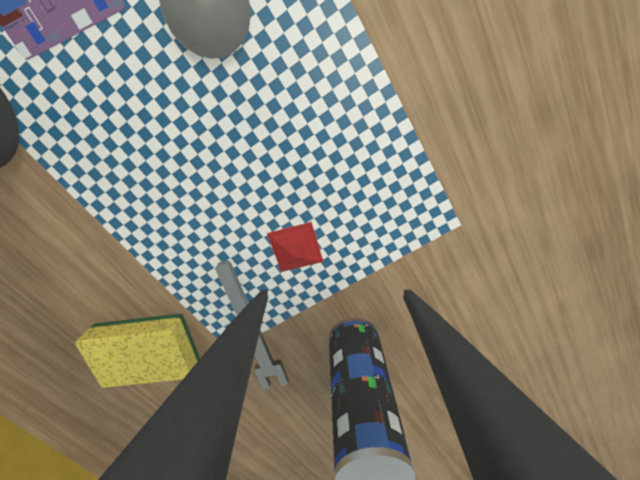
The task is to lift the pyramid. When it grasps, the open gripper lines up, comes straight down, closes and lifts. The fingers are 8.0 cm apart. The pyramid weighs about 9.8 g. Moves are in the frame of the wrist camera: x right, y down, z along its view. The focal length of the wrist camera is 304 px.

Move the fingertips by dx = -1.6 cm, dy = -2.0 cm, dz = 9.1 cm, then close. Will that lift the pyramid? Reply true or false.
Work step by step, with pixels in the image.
Open fingertips: [267, 253] and [357, 253]
Their height above the table: 1.0 cm
Way in: clear.
The fingers overlap it by 0.7 cm from their tips.
They meet a corner or a slope.
That's too steep for friction to hold.
Answer: false

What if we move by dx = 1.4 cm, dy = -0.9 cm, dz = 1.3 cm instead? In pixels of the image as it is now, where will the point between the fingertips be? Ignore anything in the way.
[356, 275]

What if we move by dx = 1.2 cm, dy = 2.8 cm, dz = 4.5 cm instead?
[348, 320]
